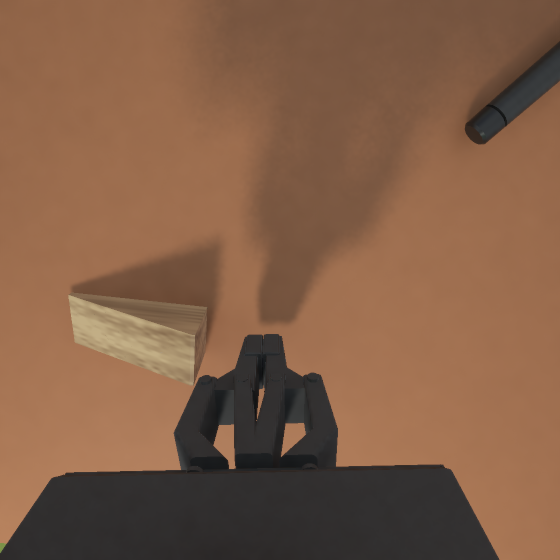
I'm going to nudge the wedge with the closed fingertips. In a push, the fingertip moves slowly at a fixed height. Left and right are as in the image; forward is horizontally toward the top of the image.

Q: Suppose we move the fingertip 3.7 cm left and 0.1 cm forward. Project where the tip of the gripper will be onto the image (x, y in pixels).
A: (194, 350)

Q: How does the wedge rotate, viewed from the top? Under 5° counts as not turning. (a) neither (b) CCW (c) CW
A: a
